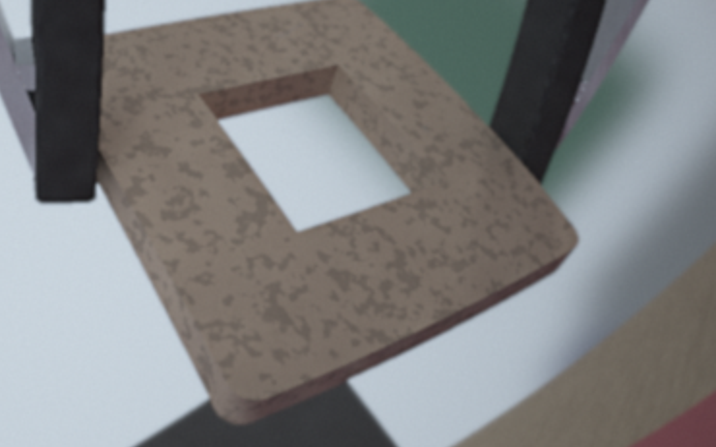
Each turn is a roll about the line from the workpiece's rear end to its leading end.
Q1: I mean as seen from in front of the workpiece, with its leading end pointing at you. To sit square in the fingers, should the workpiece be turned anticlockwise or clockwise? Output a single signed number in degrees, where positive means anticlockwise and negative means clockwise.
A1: +15
